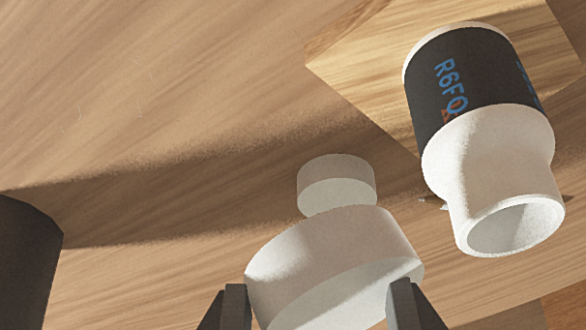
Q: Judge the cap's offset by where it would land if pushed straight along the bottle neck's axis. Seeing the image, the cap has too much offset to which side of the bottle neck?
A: The left

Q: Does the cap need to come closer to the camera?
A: No.

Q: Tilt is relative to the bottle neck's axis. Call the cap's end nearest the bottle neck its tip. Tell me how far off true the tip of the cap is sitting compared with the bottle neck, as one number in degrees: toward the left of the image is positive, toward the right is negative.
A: 21°

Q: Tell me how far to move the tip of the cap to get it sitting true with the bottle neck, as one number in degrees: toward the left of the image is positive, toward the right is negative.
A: -21°
